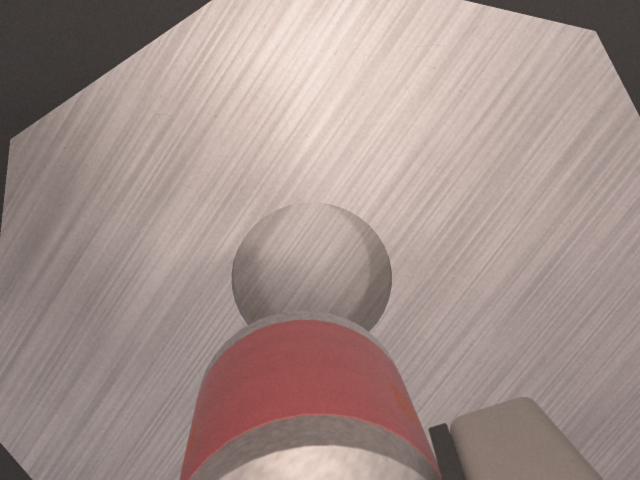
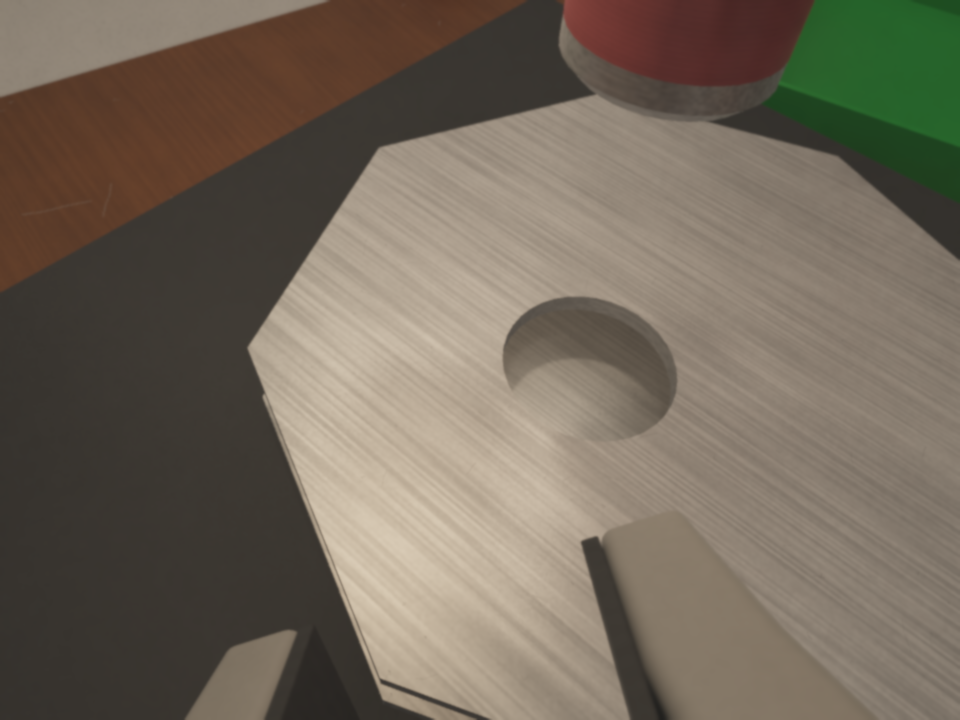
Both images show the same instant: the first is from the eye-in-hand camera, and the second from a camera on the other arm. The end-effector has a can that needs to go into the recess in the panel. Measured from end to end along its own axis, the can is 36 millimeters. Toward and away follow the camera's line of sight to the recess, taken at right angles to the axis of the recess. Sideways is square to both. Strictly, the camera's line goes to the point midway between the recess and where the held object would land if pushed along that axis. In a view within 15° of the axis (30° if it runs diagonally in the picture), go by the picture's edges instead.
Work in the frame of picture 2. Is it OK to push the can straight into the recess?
No. Swing the can's back end 2° right and 3° towards the camera, pivoting on its leading end. Move the can 4.2 mm right. Then slide it straight in.
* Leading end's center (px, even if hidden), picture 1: (301, 401)
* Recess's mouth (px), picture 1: (311, 280)
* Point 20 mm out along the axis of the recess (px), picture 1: (312, 314)
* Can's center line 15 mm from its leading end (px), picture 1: (307, 463)
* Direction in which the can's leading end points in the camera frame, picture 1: [-0.08, -0.24, 0.97]
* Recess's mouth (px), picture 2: (590, 363)
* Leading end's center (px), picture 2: (663, 69)
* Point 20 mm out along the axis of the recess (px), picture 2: (614, 297)
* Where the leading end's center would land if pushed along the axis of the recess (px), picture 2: (565, 366)
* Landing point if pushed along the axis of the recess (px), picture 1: (304, 259)
